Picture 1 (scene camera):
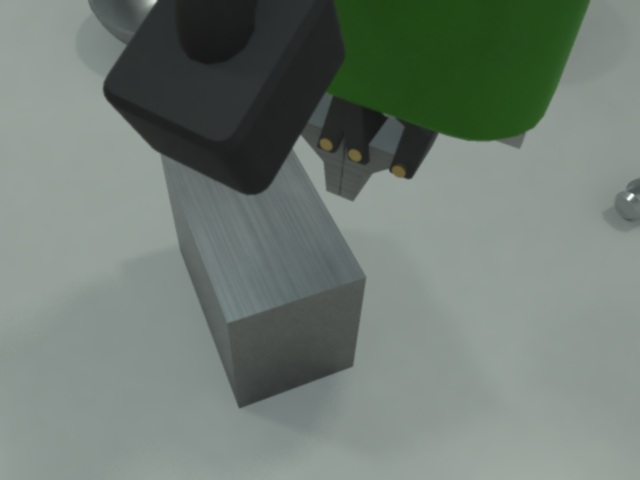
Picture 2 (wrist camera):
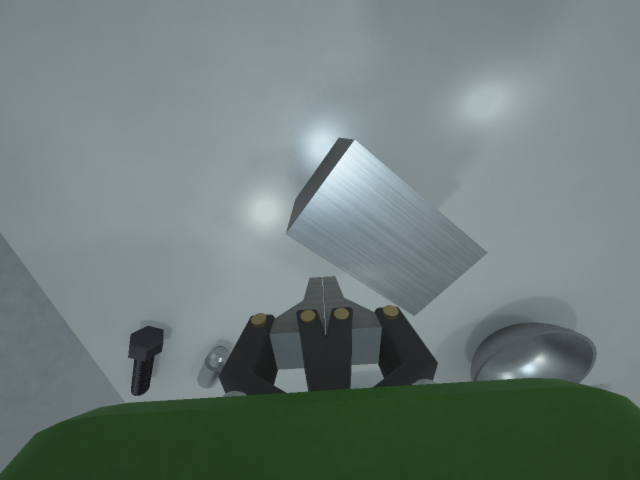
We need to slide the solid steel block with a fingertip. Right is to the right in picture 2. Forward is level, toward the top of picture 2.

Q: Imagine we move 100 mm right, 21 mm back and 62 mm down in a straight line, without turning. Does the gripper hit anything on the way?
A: Yes
